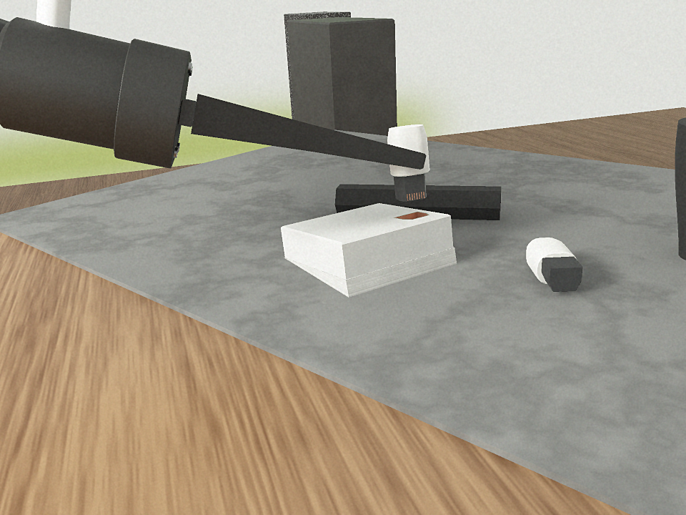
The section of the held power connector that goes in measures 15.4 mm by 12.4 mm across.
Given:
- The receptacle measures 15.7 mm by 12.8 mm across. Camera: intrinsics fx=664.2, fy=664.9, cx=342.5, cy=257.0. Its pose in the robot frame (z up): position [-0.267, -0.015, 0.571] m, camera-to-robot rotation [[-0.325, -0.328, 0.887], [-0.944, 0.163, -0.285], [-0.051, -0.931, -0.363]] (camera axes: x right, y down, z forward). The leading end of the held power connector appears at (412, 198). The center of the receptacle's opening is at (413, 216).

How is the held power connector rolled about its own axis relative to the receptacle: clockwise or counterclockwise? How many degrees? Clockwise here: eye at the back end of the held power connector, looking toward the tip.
clockwise, 20°
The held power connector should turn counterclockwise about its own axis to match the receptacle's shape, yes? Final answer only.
yes
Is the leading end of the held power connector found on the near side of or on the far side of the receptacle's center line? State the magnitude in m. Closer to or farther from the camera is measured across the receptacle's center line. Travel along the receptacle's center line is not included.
Unclear from this view: somewhere between 0.0090 m to the near side and 0.0020 m to the far side. I'd look again from closer, or from another side.
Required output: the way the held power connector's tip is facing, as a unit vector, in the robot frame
[-0.12, -0.03, -0.99]
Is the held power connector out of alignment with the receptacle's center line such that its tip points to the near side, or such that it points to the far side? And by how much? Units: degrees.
0°
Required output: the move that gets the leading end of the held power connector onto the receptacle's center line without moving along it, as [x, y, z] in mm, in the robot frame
[0.9, 0.2, -0.1]
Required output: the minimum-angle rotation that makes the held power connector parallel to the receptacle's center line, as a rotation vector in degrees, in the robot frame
[0, 0, 0]
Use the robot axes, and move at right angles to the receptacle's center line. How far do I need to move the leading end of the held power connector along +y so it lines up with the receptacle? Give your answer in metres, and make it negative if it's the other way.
0.0002
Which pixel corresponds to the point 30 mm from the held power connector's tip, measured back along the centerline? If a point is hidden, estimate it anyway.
(407, 142)
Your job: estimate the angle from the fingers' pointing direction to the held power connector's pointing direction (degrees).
71°
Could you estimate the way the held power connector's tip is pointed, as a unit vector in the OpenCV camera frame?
[0.12, 0.96, 0.26]
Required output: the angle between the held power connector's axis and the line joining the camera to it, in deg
79°
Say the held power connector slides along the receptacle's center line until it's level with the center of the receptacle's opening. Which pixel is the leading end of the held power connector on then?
(414, 216)
